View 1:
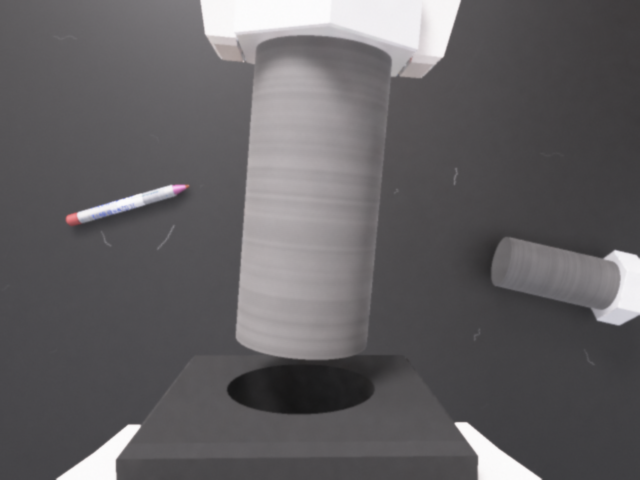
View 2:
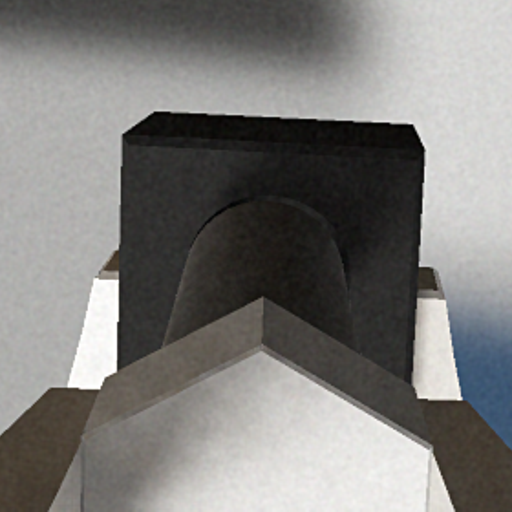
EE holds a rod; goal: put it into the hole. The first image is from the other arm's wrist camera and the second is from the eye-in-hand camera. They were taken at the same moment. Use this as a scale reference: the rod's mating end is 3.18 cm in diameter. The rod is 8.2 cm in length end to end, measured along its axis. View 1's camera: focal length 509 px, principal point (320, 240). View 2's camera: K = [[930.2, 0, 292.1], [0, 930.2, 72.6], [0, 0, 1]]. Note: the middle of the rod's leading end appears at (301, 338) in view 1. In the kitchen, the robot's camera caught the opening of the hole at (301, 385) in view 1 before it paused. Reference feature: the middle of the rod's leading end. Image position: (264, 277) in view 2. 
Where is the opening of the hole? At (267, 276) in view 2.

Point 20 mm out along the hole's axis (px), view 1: (301, 302)
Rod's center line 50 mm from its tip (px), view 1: (317, 132)
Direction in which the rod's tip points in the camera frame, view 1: [-0.08, 0.99, 0.08]
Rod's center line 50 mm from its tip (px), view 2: (259, 398)
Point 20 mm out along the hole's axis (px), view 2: (259, 309)
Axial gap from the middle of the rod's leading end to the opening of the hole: 10.7 mm
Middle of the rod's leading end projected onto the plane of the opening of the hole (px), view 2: (268, 261)
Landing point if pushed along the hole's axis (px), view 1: (301, 381)
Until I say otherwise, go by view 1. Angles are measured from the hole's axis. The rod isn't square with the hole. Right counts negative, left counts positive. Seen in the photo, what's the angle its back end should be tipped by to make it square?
4°
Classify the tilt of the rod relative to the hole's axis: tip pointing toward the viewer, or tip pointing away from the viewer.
Away
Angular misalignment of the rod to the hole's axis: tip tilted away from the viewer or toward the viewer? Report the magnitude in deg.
Away, 2 deg
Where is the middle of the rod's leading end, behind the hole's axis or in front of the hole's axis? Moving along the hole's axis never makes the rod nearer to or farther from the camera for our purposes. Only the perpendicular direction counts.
Behind
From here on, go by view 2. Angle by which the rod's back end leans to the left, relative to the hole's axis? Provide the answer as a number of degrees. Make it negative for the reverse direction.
-4
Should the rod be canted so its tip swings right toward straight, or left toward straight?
Right
